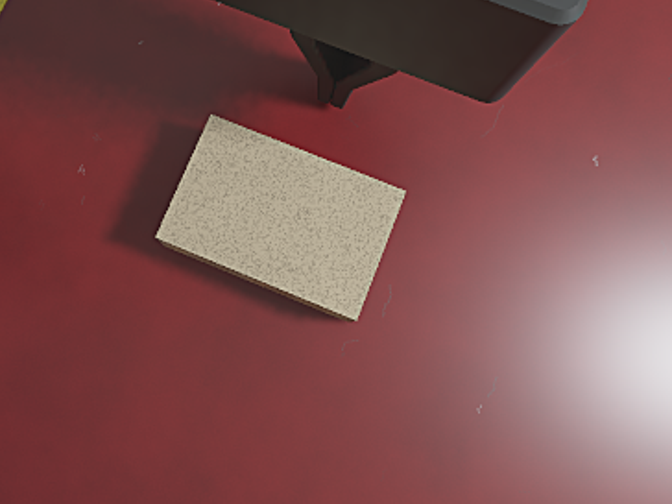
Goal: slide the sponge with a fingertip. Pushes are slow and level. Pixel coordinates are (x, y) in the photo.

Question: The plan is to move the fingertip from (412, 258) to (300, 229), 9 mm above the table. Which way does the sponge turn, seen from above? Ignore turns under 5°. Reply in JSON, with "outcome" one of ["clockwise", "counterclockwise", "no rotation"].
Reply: {"outcome": "no rotation"}

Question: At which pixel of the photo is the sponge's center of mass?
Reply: (280, 219)
